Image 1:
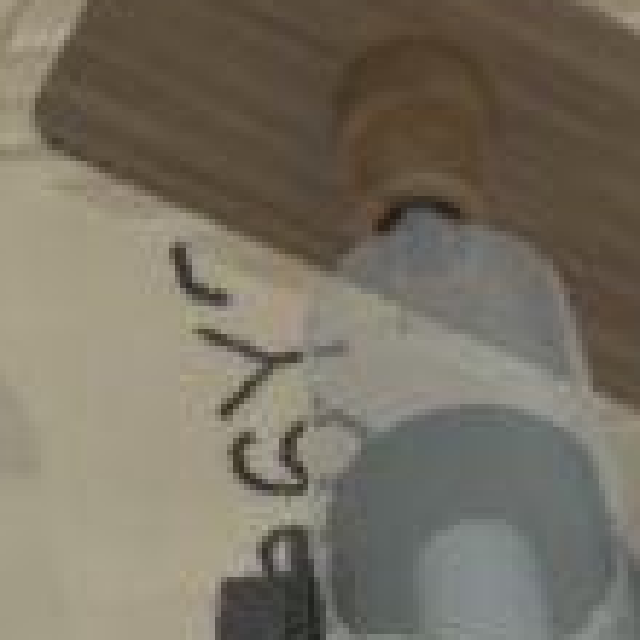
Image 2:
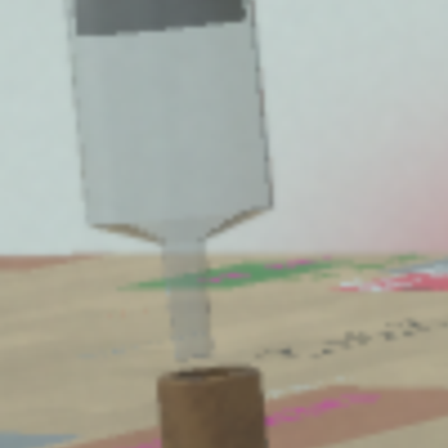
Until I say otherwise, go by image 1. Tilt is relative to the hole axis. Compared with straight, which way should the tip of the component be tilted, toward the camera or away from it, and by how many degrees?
Away from the camera, 2.2°
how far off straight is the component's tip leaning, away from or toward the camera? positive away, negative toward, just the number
-2.2°
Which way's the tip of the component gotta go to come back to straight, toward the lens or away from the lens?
Away
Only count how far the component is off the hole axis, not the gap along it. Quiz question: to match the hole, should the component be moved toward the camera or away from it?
Away from it
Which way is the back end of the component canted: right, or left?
It's canted right.
